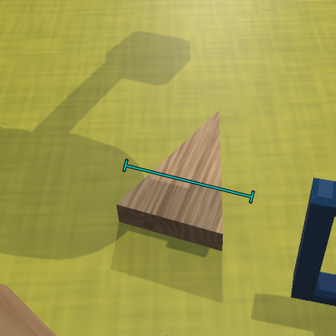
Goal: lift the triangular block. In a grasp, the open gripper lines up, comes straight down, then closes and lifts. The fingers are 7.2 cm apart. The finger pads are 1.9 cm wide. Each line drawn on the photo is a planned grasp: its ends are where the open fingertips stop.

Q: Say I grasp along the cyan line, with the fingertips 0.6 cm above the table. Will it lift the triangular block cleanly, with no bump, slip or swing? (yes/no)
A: yes
